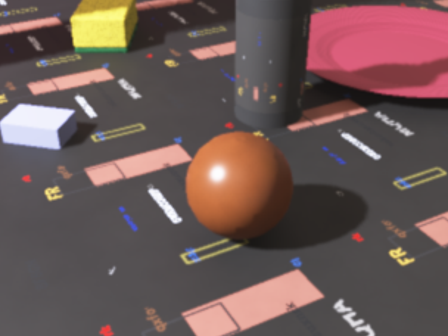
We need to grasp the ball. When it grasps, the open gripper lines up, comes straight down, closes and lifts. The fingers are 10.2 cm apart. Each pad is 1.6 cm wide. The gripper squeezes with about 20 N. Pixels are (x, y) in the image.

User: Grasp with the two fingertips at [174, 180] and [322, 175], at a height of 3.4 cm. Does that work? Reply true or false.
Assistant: true
